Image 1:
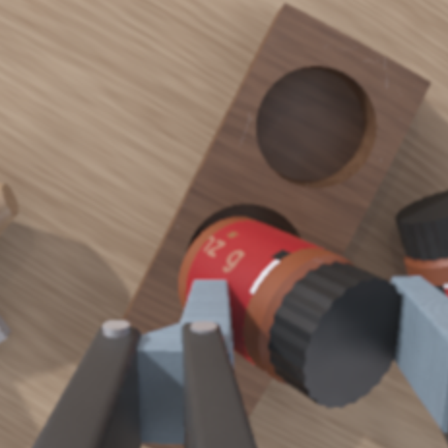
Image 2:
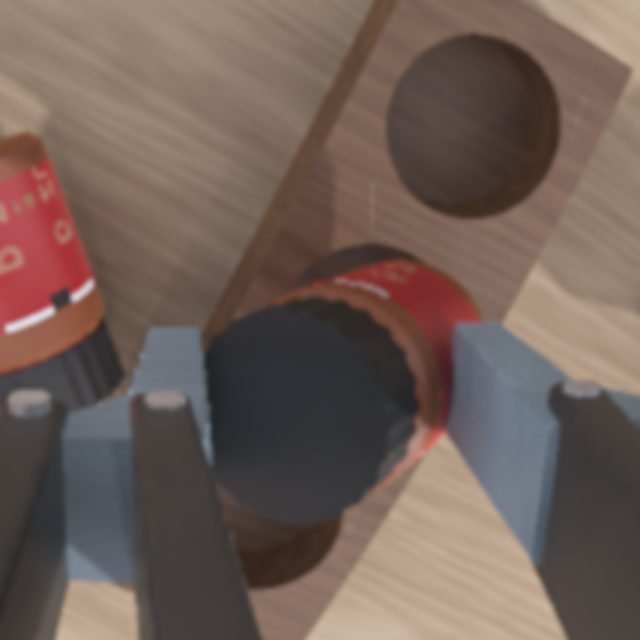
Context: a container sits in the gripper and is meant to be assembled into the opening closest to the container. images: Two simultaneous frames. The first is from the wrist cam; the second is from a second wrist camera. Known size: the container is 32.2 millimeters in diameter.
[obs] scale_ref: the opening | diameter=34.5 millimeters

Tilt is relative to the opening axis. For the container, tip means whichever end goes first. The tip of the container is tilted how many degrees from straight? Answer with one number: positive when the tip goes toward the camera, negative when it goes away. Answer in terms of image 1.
+12°

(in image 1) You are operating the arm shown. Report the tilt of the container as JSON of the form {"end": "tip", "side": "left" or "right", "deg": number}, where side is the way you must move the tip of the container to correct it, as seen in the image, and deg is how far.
{"end": "tip", "side": "right", "deg": 31}

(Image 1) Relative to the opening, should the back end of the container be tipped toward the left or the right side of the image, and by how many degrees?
Toward the left side, 31 degrees

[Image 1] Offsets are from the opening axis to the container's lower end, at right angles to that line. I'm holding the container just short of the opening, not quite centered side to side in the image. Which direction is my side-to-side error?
Leftward.

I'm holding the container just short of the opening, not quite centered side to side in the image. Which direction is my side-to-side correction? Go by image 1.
Rightward.
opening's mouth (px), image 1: (246, 263)
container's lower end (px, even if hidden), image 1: (226, 272)
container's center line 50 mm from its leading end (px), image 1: (355, 343)
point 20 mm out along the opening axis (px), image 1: (250, 282)
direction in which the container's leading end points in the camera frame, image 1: [-0.53, -0.20, 0.82]
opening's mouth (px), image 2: (365, 333)
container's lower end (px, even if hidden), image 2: (407, 347)
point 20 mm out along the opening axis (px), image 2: (387, 369)
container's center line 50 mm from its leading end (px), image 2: (287, 417)
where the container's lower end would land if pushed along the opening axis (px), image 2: (396, 331)
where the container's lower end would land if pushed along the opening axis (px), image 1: (225, 263)
